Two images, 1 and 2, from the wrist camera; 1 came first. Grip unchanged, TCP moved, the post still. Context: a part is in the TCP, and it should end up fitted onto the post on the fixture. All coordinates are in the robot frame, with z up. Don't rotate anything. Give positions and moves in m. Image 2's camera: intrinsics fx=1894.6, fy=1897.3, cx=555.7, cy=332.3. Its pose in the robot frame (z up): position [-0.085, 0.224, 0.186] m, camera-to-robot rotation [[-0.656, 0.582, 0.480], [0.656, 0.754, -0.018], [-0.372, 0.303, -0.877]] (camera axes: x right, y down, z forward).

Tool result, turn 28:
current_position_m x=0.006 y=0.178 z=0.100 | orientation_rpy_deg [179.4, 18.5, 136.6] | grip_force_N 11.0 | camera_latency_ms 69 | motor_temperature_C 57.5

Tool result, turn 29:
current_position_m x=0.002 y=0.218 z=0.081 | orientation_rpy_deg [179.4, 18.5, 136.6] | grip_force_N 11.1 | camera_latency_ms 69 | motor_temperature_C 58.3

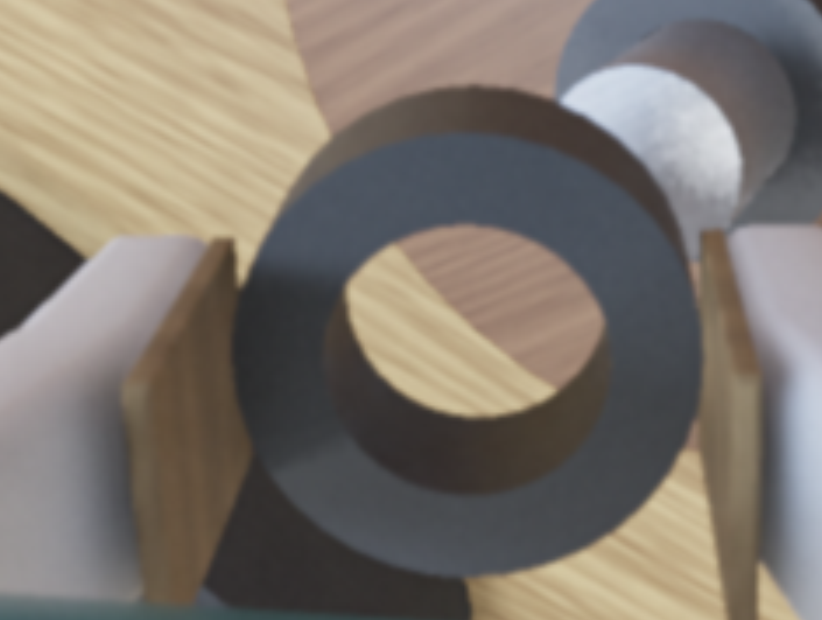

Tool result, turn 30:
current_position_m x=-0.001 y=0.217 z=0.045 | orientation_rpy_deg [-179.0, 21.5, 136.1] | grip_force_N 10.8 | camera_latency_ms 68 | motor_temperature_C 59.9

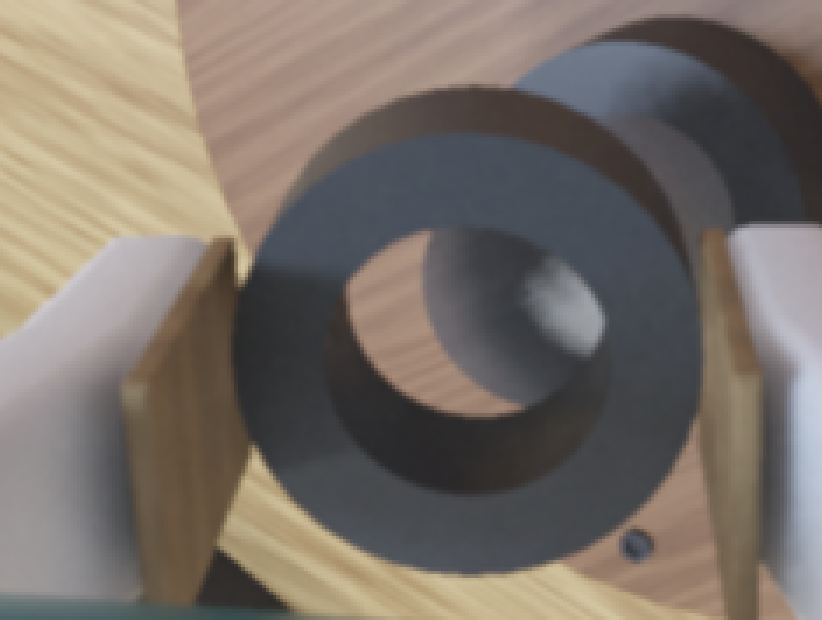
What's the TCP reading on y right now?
0.217 m
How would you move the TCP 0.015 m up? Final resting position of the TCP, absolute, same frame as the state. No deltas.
x=-0.001 y=0.217 z=0.060
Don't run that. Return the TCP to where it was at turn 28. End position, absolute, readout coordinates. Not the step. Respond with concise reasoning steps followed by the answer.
Now at x=-0.001 y=0.217 z=0.045
Move by x=0.007 y=-0.039 z=0.055
x: -0.001 + 0.007 = 0.006
y: 0.217 - 0.039 = 0.178
z: 0.045 + 0.055 = 0.100
Final answer: x=0.006 y=0.178 z=0.100
